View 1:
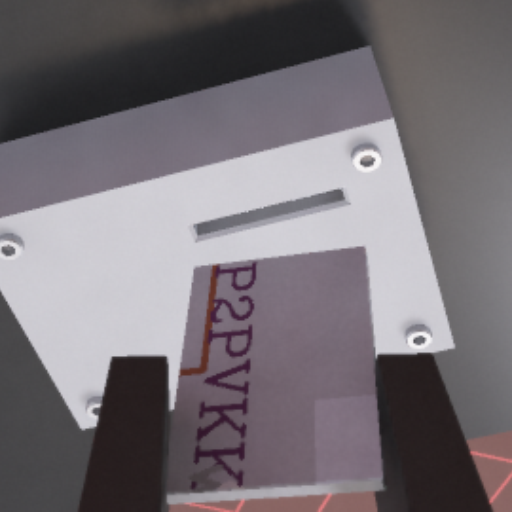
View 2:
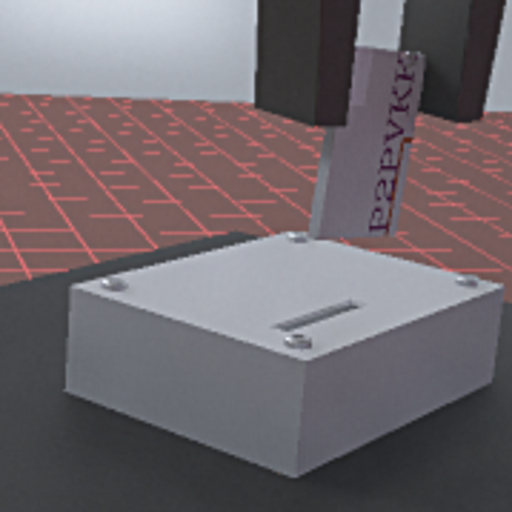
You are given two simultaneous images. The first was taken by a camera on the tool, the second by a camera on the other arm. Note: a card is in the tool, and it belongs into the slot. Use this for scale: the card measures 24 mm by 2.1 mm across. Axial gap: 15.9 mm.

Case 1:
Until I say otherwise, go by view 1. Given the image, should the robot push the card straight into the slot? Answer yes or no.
No. Tilt the card's rear end 6.3 degrees right, pivoting on its leading end. Twist it 2.1 degrees counterclockwise, as seen from its rear end. Move the card 1 mm left and 6 mm away from the camera. Then guide it straight in.
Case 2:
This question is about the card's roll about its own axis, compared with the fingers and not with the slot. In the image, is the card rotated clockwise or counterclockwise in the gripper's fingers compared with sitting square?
counterclockwise
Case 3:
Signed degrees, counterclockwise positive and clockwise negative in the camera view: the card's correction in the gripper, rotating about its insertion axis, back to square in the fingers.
-15.0°
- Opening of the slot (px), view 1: (268, 215)
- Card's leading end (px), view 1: (279, 260)
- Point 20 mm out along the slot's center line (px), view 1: (279, 317)
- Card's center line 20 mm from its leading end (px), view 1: (275, 391)
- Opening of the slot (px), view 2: (321, 315)
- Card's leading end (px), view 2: (353, 236)
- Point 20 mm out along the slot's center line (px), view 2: (332, 204)
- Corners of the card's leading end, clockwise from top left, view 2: (307, 237), (385, 233), (395, 236), (317, 240)
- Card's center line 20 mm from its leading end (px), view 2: (372, 120)
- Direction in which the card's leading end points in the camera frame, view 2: [-0.15, 0.97, 0.16]
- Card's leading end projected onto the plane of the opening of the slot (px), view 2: (343, 325)
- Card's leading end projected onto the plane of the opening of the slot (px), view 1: (271, 183)
